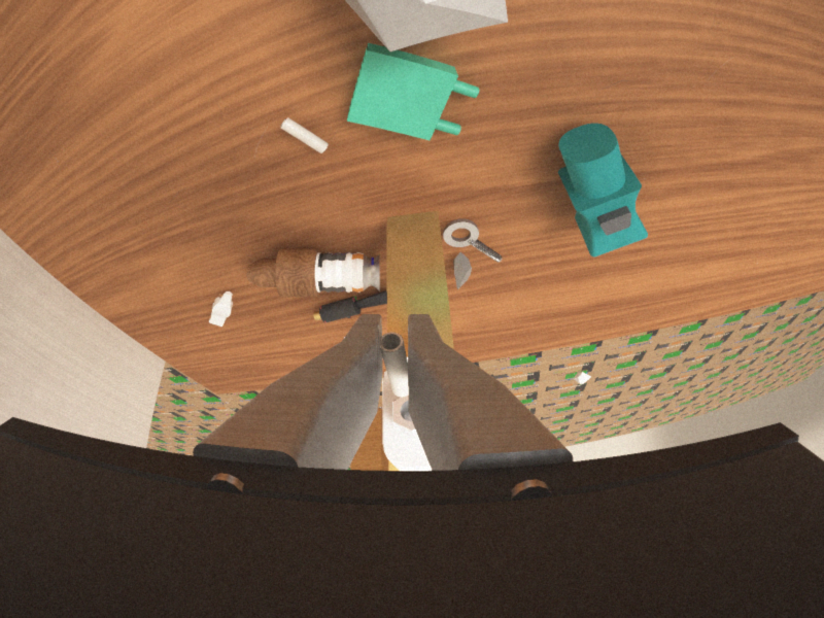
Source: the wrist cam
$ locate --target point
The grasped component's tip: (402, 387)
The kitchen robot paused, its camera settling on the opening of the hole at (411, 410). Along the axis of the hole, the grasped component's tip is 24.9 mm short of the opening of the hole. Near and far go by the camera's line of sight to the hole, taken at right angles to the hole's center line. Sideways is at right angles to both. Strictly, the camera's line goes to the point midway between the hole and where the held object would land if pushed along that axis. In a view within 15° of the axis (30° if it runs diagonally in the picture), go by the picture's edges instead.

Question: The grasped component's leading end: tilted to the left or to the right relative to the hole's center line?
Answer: Left

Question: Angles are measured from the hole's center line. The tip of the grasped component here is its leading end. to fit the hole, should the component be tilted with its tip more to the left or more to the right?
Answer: right

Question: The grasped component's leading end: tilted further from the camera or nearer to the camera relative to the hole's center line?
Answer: Nearer

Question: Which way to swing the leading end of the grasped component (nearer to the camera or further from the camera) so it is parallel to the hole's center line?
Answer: Further
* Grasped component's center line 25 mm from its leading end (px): (392, 348)
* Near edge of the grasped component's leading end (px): (405, 396)
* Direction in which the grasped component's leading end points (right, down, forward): [0.10, 0.61, 0.78]
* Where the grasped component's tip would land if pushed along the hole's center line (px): (411, 410)
